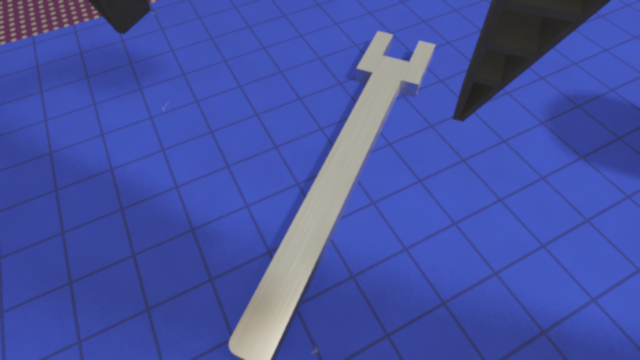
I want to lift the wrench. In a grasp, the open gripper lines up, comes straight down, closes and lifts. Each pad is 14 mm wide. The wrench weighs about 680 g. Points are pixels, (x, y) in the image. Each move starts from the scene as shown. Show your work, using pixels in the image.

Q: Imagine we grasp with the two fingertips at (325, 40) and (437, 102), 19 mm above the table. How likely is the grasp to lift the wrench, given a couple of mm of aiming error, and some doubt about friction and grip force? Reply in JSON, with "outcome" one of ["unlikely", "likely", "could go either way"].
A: Way in: clear.
Between the pads: nothing. They close 6 mm short of it.
Answer: {"outcome": "unlikely"}

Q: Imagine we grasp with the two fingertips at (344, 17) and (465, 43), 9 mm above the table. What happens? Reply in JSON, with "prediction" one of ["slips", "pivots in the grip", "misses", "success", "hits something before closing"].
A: Way in: clear.
Between the pads: nothing. They close 7 mm to the side of it.
Answer: {"prediction": "misses"}

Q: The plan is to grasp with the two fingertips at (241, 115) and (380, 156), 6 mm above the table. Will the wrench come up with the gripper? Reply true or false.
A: Way in: clear.
The fingers overlap it by 7 mm from their tips.
Width at the pads: 21 mm
Once gripped, the pads press on it head-on.
Weight: about 680 g
Center of mass: (353, 147), 0 mm horizontally from the middle of where it's gripped
The pads can hold that.
Answer: true
